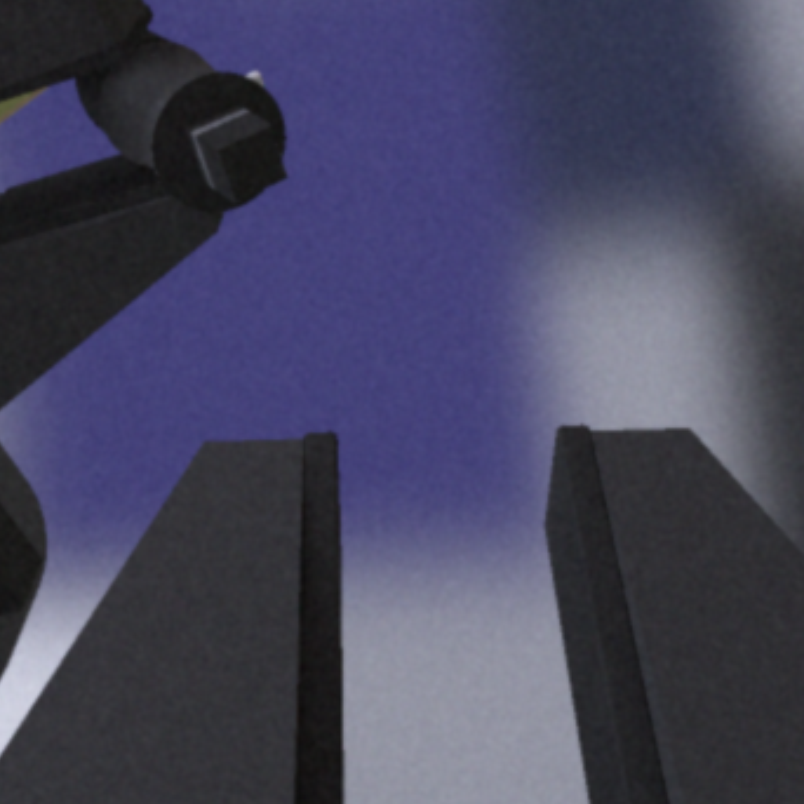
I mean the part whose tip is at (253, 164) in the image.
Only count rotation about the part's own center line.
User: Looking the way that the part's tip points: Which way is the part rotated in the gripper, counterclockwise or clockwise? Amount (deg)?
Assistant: 8° counterclockwise
